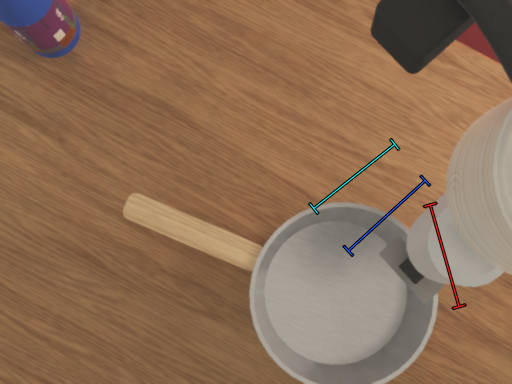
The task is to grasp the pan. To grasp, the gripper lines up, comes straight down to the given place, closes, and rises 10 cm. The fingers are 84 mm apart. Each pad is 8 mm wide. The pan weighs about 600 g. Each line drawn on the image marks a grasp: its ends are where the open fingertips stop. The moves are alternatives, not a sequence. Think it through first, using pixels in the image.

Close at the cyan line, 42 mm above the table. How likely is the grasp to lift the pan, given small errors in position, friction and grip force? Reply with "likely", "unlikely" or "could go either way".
Open fingertips: (313, 208) and (394, 144)
Way in: a finger hits the pan at (316, 211).
Answer: unlikely

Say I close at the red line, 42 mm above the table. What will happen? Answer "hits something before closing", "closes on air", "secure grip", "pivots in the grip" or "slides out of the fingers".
Open fingertips: (430, 204) and (459, 306)
Way in: clear.
Between the pads: nothing. They close 12 mm to the side of it.
Answer: closes on air
